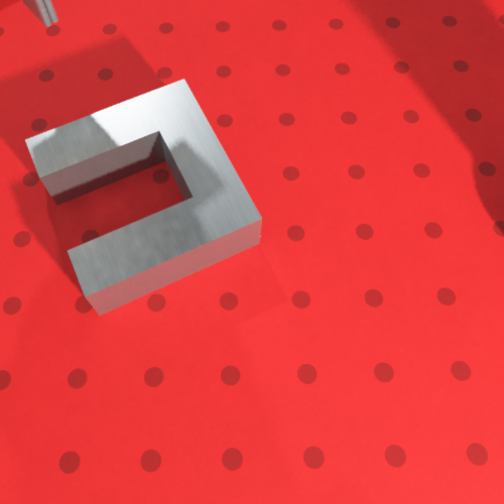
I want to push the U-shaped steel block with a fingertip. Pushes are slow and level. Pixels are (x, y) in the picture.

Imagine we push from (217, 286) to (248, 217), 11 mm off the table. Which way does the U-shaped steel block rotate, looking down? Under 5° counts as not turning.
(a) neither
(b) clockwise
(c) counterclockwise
c
